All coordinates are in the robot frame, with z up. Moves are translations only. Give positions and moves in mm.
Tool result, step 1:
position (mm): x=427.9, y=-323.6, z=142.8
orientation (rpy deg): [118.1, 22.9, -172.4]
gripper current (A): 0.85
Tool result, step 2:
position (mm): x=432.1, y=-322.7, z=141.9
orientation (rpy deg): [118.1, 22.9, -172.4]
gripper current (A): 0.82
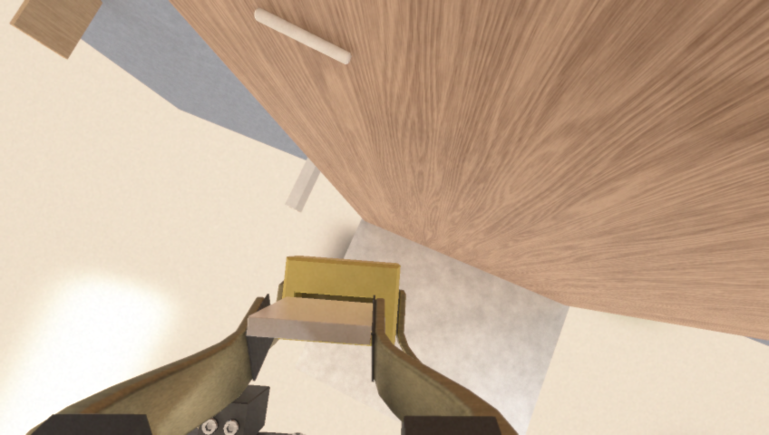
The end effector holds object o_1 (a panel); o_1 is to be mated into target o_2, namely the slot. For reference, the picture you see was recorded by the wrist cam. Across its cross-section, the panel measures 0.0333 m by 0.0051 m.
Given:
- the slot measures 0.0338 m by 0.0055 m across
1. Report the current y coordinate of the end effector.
-322.7

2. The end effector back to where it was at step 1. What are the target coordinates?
x=427.9, y=-323.6, z=142.8
